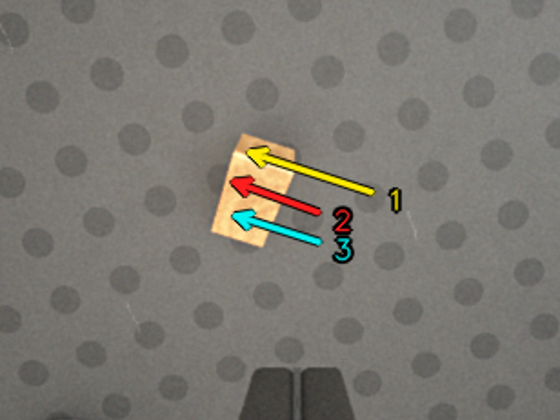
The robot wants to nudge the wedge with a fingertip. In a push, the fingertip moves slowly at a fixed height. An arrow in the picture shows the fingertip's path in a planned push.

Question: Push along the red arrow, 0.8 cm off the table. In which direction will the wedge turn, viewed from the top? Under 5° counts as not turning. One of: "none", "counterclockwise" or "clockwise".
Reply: clockwise
